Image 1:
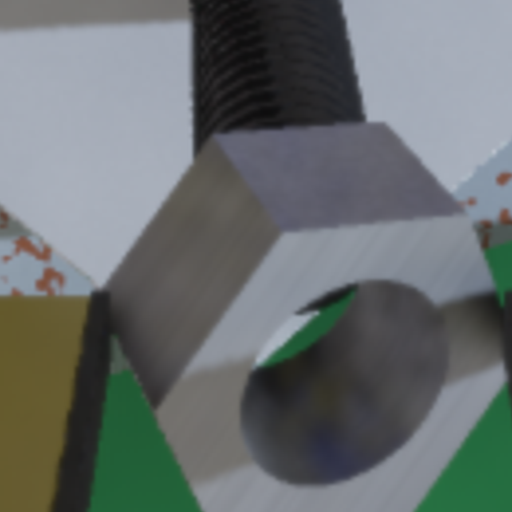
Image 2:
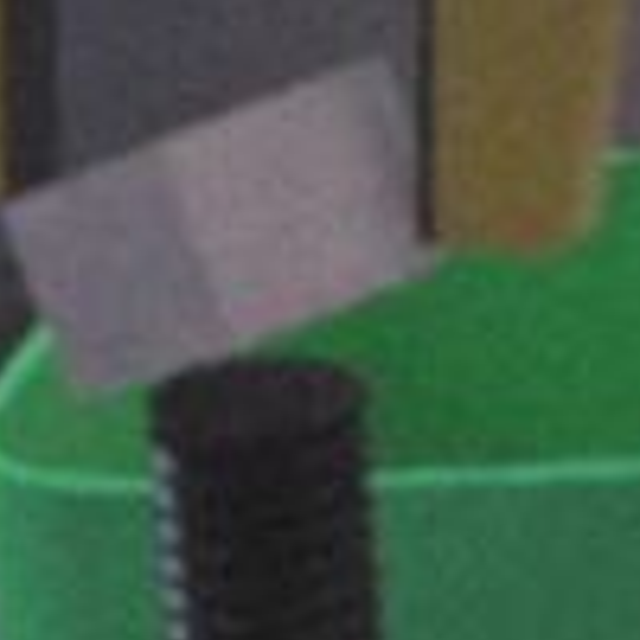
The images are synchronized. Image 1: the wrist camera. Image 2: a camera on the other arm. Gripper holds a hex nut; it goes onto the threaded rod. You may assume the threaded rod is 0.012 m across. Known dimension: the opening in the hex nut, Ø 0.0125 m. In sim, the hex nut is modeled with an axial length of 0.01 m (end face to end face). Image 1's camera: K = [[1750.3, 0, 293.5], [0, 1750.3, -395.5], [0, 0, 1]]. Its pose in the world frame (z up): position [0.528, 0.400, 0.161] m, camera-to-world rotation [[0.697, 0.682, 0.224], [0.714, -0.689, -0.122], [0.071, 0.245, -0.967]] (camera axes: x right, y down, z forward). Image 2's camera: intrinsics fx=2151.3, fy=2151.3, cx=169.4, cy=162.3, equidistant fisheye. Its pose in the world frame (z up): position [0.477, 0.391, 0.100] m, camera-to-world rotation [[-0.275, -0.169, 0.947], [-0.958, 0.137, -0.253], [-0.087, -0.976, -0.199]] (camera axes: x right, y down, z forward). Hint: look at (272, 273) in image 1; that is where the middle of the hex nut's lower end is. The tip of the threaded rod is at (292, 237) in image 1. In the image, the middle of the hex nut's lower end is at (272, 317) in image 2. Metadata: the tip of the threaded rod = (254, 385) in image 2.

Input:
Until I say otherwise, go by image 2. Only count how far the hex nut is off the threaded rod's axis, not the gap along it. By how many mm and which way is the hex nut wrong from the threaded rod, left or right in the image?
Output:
1 mm right

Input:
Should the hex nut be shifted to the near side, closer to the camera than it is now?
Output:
No

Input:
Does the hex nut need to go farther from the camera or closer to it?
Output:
Farther from the camera, by 1 mm.

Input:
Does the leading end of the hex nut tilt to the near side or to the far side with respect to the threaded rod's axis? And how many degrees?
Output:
Near side, 11 degrees

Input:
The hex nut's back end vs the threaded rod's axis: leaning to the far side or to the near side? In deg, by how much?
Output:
Far side, 11 degrees

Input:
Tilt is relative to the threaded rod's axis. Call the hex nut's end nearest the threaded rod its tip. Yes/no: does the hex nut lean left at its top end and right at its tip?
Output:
yes

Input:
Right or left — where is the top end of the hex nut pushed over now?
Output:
It is pushed over to the left.
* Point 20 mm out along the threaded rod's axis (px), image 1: (320, 474)
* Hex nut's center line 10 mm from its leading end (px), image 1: (346, 381)
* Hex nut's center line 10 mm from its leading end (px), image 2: (198, 132)
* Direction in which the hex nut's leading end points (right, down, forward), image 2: [0.37, 0.93, 0.00]
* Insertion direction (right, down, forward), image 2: [0.09, 0.98, 0.20]
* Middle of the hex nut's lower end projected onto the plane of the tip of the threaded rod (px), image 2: (277, 389)
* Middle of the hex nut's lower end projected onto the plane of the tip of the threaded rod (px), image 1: (268, 235)

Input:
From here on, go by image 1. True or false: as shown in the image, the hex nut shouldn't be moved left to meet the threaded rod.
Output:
True

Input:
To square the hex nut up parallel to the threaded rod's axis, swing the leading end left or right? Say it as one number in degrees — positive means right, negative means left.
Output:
20

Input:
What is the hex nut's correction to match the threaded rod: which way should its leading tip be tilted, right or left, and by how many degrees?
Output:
Right, 20 degrees

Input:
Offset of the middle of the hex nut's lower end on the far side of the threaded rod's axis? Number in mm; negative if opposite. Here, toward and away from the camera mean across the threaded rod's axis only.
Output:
0
